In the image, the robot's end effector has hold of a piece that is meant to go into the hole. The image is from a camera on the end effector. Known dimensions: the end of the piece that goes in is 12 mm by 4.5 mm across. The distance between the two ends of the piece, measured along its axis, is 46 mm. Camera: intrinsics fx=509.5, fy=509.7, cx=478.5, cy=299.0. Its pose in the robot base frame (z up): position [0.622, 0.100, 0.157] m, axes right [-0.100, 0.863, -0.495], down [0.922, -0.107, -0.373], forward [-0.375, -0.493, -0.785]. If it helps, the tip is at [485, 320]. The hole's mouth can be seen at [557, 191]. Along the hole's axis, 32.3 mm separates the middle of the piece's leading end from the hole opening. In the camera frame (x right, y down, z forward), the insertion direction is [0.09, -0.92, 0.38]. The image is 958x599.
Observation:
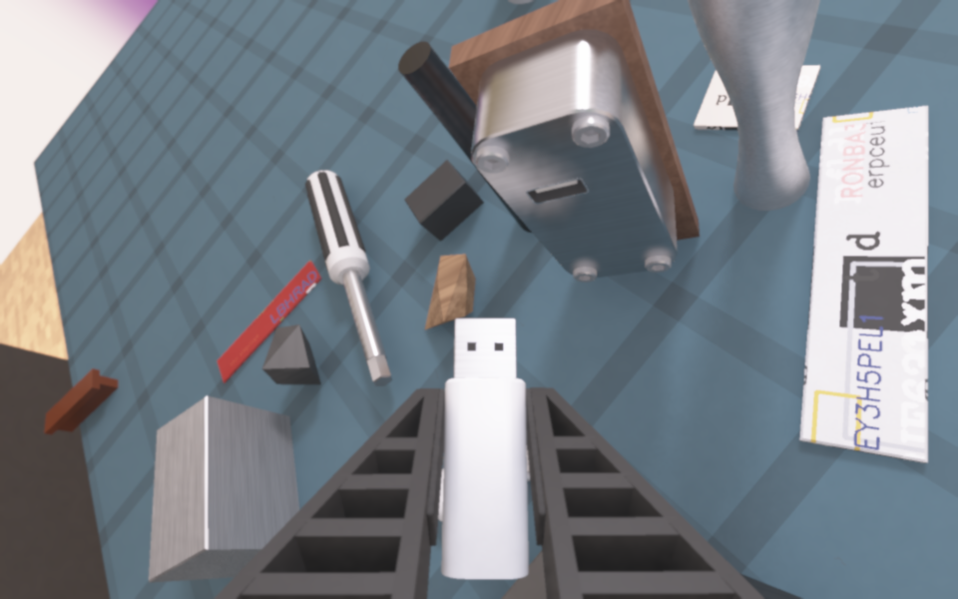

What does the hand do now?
Swing the piece's rear end 5° left and 8° towards the camera, pivoting on its tip. Roll it 29° counterclockwise, as seen from its rear end. Shift the piece 13 mm right and 1 mm away from the camera. Then push it straight in.
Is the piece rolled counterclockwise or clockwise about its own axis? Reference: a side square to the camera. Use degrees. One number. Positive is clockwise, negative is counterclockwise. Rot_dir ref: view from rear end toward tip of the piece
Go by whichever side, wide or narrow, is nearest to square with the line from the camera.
0
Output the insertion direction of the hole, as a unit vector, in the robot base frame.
[-1.00, -0.01, 0.00]
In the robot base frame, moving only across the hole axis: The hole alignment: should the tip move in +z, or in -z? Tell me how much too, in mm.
-z, 7 mm
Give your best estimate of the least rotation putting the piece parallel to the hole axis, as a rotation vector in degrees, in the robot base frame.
[0, -9, -1]
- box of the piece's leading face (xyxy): [455, 318, 515, 323]
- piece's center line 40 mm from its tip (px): [485, 536]
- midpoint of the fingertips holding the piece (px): [485, 403]
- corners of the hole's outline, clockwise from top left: [526, 191], [580, 178], [588, 191], [535, 203]
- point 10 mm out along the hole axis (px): [555, 230]
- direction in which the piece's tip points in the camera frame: [0.00, -0.97, 0.26]
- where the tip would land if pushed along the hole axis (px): [497, 186]
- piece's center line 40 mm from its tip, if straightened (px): [465, 538]
